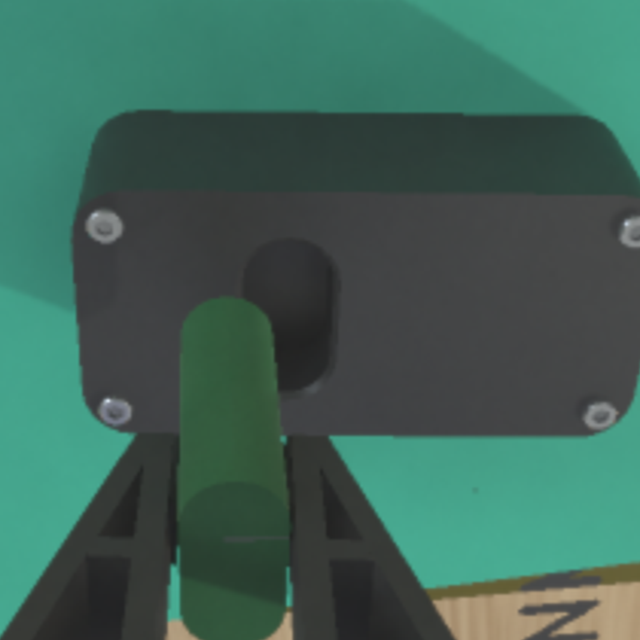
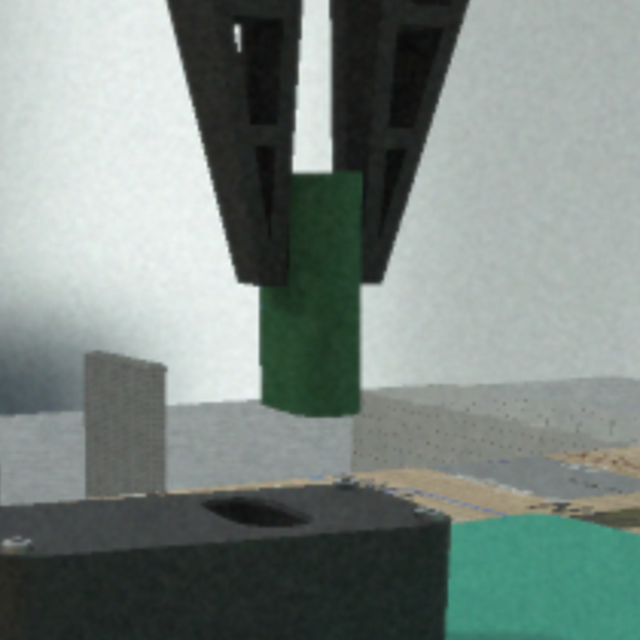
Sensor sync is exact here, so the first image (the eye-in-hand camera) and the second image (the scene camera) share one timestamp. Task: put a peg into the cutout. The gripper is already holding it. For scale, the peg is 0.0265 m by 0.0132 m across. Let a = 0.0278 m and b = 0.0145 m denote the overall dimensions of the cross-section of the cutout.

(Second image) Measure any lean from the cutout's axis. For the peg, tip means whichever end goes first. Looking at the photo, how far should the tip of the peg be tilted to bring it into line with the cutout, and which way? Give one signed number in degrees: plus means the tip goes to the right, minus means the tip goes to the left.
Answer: -1.7°
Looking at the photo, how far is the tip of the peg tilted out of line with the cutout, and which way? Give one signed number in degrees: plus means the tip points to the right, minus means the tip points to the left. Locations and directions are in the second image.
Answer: 1.7°
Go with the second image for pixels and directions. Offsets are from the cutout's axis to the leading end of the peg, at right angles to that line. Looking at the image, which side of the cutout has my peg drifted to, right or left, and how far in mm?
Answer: Right, 9.6 mm
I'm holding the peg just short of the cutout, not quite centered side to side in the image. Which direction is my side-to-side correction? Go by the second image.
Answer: Leftward.
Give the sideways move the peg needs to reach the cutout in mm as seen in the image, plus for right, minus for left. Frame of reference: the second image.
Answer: -9.6 mm
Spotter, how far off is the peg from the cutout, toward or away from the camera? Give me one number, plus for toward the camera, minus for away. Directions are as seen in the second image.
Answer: -2.0 mm
